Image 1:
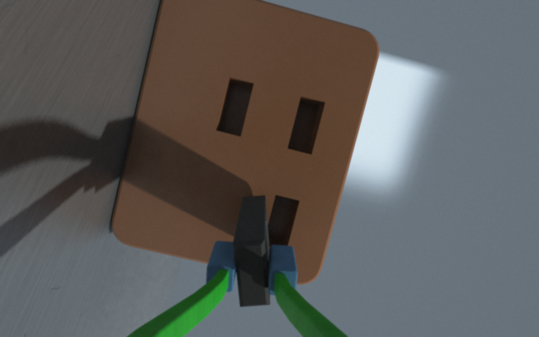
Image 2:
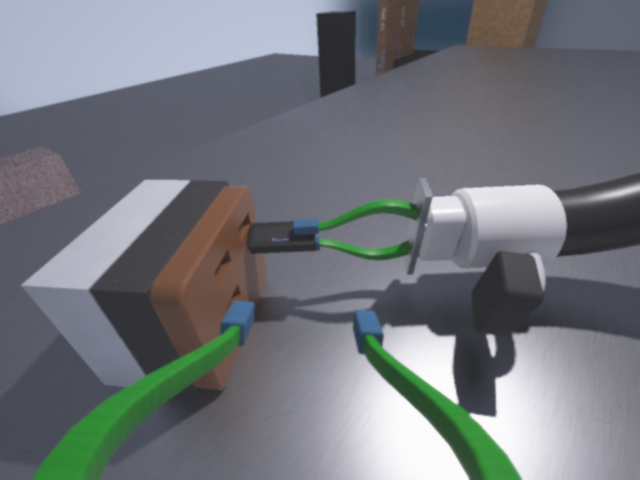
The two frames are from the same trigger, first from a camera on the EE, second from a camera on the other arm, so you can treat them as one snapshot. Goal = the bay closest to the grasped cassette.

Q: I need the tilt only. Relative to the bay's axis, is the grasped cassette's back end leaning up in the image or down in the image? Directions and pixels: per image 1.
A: Down
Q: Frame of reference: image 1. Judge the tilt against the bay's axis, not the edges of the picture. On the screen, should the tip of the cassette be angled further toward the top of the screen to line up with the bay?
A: No
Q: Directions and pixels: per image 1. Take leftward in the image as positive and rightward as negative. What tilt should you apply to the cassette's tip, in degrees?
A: 2°
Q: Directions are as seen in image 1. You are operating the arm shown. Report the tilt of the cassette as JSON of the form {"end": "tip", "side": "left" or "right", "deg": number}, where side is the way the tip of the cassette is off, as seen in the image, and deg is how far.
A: {"end": "tip", "side": "right", "deg": 2}
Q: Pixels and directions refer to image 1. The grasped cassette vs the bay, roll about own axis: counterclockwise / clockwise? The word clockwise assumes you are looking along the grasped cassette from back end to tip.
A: Counterclockwise
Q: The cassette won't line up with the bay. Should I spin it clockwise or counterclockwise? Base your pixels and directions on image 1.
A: Spin it 19° clockwise.
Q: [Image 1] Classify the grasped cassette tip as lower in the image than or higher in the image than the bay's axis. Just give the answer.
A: Higher
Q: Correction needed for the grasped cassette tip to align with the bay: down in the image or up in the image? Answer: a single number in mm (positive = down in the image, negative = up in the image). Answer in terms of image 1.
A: +2.4
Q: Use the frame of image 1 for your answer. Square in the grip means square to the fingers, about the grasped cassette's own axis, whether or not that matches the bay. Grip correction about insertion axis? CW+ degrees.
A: +9°
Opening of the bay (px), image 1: x=281, y=223
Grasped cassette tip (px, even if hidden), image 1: x=256, y=219
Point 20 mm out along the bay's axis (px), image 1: x=284, y=233
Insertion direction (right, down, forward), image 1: [-0.05, -0.09, 1.00]
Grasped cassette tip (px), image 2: x=249, y=238
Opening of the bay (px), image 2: x=244, y=226
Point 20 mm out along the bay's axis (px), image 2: x=267, y=227
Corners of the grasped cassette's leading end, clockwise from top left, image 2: x=250, y=225, x=252, y=230, x=249, y=251, x=247, y=246
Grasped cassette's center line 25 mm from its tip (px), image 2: x=278, y=237
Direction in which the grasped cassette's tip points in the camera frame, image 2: [-1.00, 0.04, 0.03]
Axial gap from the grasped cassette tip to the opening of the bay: 1.7 mm
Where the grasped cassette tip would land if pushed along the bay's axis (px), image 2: x=247, y=238
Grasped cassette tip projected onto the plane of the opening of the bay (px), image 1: x=256, y=218
